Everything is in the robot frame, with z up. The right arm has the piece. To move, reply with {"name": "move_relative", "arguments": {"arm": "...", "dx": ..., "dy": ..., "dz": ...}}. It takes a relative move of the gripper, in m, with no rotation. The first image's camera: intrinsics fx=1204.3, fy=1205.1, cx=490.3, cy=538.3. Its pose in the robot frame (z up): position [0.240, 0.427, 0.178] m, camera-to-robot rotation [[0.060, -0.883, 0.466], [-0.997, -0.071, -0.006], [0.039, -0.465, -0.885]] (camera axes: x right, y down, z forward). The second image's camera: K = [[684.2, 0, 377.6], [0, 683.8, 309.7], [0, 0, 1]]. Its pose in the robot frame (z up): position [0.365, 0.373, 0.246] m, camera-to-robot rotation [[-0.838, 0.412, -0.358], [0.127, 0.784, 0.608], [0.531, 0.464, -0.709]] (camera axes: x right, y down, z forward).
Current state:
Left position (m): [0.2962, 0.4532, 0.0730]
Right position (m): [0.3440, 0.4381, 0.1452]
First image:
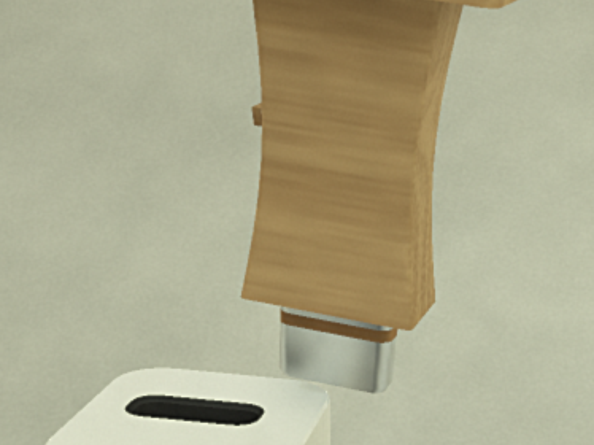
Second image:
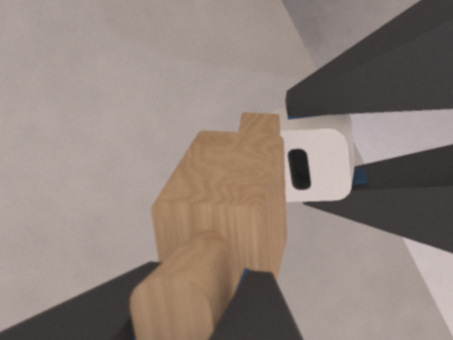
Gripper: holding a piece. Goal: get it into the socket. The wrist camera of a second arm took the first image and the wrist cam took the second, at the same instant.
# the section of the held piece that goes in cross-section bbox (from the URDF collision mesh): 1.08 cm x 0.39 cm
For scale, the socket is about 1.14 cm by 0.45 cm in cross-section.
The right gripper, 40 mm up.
{"name": "move_relative", "arguments": {"arm": "right", "dx": 0.0000, "dy": 0.0000, "dz": 0.0400}}
